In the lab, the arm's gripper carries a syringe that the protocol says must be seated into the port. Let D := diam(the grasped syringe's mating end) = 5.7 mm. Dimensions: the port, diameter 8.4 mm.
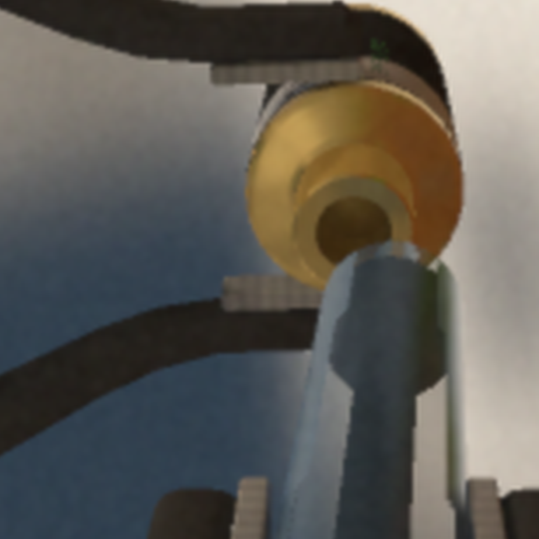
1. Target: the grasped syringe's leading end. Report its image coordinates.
(396, 260)
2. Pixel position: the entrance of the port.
(353, 233)
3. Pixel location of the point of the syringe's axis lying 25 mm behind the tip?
(388, 349)
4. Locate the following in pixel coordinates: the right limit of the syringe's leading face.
(419, 260)
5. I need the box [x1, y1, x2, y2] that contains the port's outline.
[315, 196, 392, 269]
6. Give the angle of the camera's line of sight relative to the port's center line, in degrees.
18
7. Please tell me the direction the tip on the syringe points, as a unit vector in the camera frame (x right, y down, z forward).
[0.11, -0.38, 0.92]
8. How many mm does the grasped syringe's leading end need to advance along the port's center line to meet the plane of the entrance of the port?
10 mm
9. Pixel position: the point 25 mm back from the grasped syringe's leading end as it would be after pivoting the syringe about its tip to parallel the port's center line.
(401, 349)
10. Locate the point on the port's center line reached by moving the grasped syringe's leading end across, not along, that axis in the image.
(353, 262)
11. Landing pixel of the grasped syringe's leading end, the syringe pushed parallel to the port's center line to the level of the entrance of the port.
(394, 231)
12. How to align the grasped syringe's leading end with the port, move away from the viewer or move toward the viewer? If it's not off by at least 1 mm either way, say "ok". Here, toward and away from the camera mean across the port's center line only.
ok
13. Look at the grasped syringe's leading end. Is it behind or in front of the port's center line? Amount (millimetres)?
0 mm
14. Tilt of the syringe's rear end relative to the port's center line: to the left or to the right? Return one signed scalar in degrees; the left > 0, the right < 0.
3
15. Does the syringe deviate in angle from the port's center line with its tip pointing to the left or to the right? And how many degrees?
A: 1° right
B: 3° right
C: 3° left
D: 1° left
B
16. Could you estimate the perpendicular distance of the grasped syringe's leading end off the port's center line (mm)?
4
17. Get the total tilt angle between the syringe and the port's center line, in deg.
3
